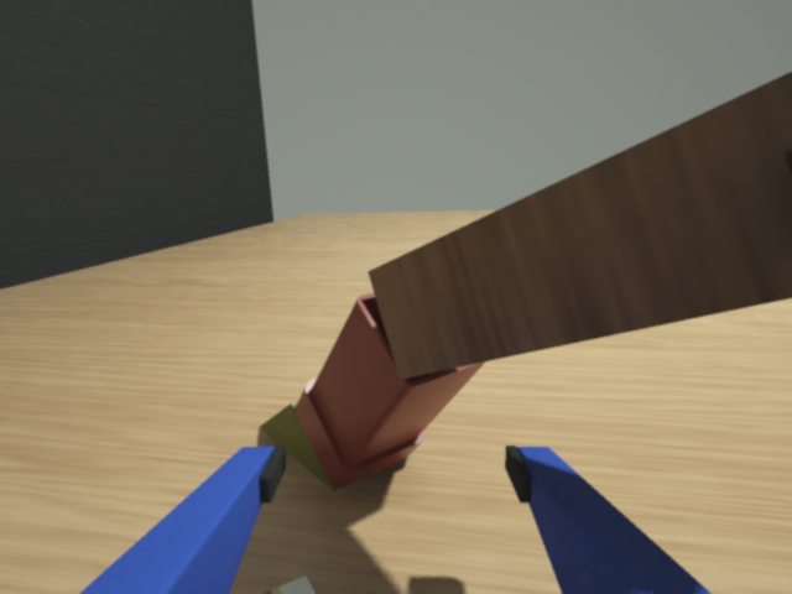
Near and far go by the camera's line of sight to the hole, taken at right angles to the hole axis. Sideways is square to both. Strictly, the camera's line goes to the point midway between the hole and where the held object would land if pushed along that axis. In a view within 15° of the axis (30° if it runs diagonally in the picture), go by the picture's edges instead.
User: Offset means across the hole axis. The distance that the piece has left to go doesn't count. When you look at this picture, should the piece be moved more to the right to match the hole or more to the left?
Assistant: right

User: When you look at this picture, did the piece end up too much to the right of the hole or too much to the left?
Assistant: left

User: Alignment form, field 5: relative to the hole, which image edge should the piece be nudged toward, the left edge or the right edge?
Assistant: Right edge

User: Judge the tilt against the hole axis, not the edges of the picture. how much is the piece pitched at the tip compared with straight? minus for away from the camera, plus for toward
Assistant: -7°

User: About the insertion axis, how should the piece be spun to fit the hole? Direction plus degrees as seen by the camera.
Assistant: CW 3°

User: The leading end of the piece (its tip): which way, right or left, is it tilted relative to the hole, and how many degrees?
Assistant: Left, 26°

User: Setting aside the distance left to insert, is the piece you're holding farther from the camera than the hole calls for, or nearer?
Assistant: Nearer

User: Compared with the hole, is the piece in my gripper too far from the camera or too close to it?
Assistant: It's too close to the camera.

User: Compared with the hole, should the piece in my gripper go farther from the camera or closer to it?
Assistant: It should go farther from the camera.
